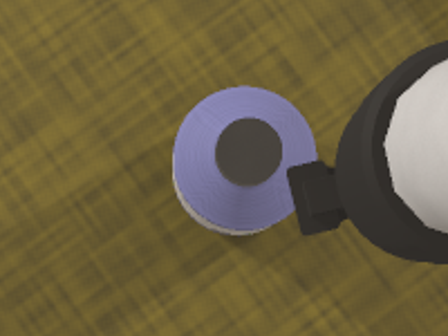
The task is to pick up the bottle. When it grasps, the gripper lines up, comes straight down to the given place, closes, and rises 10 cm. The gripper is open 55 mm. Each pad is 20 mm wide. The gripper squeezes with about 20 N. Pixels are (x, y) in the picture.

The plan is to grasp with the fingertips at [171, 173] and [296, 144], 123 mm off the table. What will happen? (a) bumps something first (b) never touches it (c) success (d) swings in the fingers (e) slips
c
